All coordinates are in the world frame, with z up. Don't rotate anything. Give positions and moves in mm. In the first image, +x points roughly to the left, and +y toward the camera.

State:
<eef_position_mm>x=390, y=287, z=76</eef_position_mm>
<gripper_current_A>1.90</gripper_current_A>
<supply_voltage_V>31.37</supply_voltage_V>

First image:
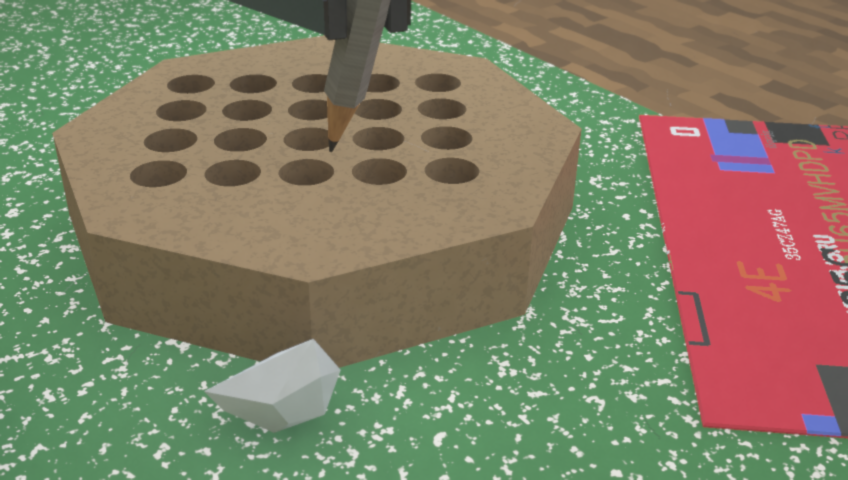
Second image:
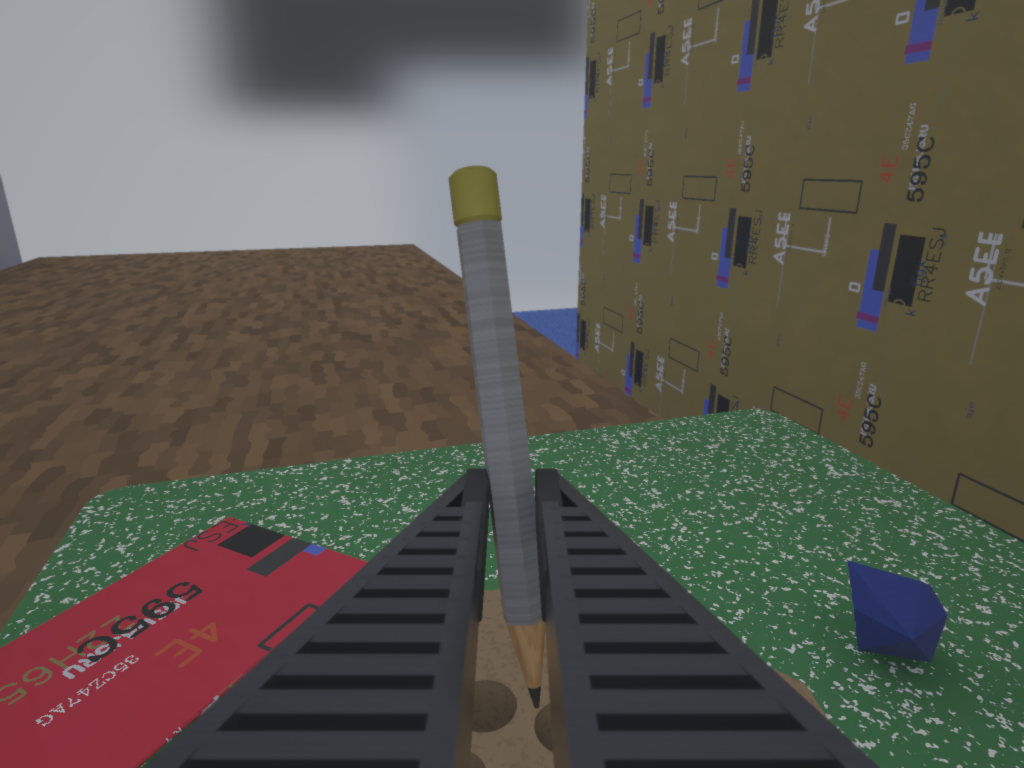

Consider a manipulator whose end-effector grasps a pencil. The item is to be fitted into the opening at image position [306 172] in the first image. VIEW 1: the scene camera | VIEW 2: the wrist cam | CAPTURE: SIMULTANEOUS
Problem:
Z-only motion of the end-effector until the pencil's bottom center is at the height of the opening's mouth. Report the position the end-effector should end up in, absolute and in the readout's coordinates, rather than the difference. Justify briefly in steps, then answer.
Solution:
Now at x=390, y=287, z=76
Move by x=0, y=0, z=-5
x: 390 + 0 = 390
y: 287 + 0 = 287
z: 76 - 5 = 71
Answer: x=390, y=287, z=71

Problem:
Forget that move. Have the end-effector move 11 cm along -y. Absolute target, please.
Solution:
x=390, y=177, z=76
